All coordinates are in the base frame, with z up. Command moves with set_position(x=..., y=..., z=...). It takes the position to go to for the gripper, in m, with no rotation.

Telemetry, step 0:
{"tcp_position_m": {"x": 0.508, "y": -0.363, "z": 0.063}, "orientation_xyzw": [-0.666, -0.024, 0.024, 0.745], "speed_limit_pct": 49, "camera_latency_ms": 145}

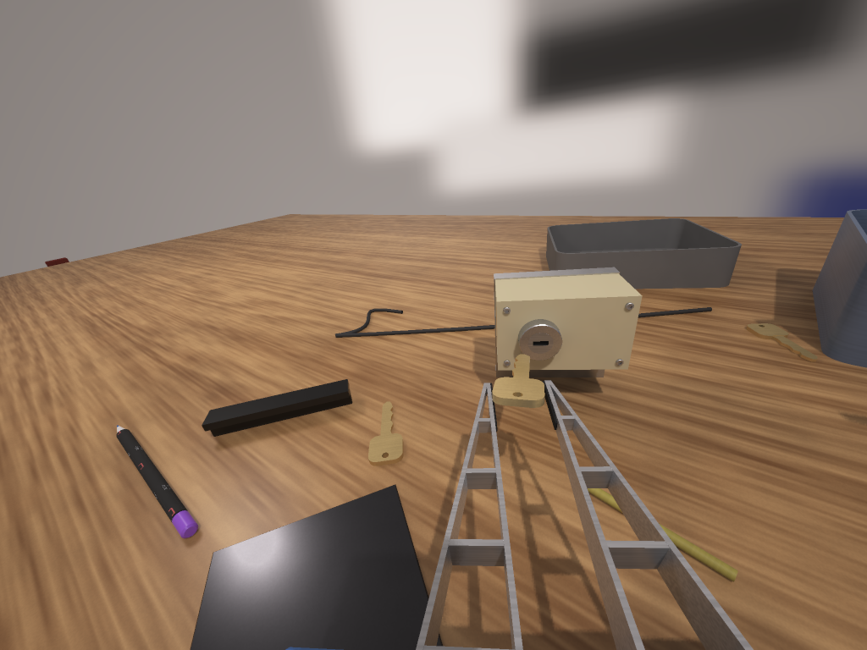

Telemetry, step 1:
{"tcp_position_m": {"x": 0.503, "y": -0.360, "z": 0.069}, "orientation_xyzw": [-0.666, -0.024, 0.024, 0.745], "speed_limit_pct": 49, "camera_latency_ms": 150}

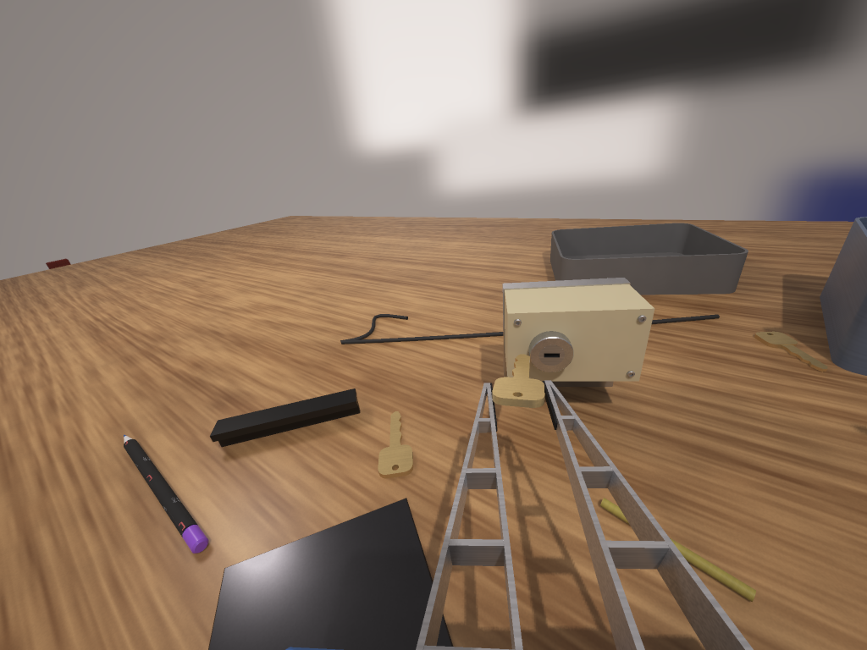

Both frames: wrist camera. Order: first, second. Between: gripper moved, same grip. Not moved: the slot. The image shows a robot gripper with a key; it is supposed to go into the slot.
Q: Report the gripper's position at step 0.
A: {"x": 0.508, "y": -0.363, "z": 0.063}
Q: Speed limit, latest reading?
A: 49%
